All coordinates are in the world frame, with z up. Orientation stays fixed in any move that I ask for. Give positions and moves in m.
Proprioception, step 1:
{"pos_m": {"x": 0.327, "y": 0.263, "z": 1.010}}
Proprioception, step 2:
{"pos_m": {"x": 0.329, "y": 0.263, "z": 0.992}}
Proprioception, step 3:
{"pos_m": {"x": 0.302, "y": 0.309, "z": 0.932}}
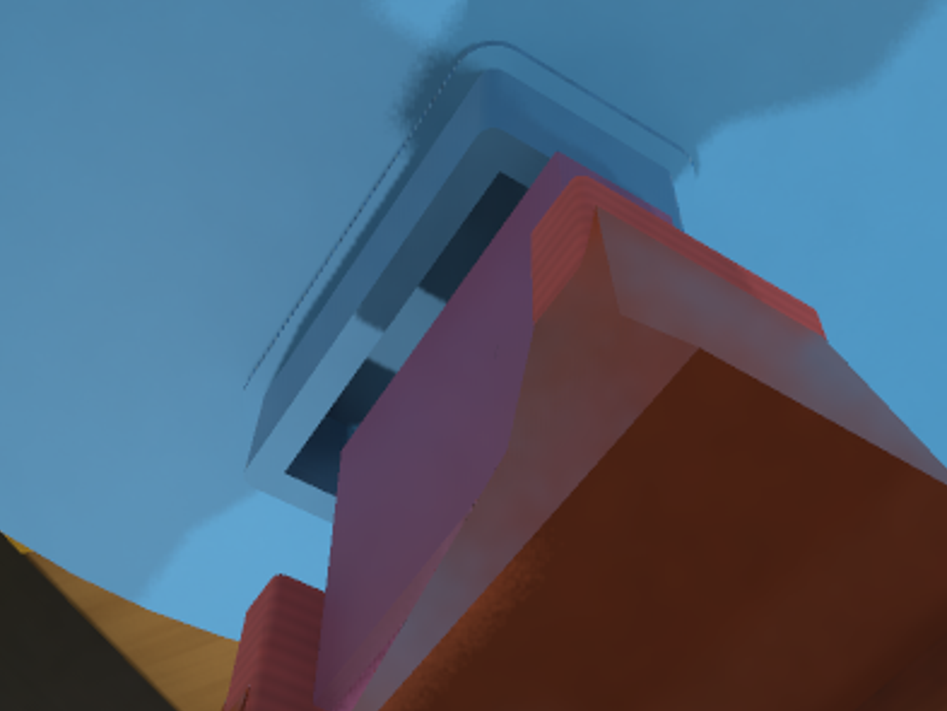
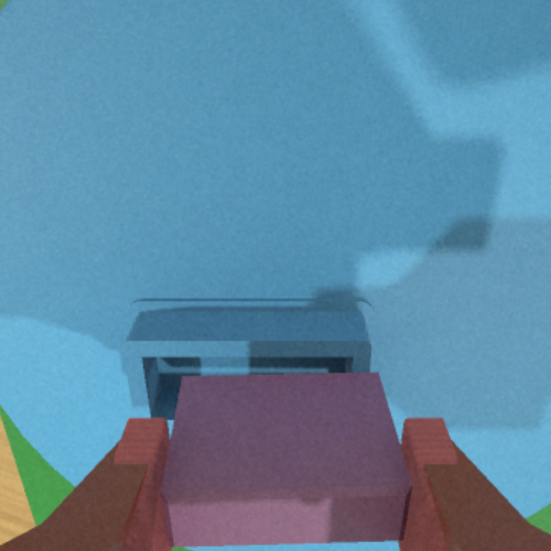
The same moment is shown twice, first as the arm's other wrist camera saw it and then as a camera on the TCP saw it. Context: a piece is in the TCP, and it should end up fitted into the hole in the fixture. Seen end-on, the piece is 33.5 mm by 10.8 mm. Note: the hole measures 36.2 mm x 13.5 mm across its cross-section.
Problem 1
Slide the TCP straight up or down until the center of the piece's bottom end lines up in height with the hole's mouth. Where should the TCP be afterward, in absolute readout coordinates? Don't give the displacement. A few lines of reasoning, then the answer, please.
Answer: Now at {"x": 0.302, "y": 0.309, "z": 0.932}
Move by {"x": 0.000, "y": 0.000, "z": -0.001}
x: 0.302 + 0.000 = 0.302
y: 0.309 + 0.000 = 0.309
z: 0.932 - 0.001 = 0.931
Answer: {"x": 0.302, "y": 0.309, "z": 0.931}
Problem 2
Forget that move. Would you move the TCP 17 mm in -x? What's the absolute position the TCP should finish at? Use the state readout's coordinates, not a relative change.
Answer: {"x": 0.285, "y": 0.309, "z": 0.932}
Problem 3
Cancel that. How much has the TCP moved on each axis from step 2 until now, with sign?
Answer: {"x": -0.027, "y": 0.046, "z": -0.060}
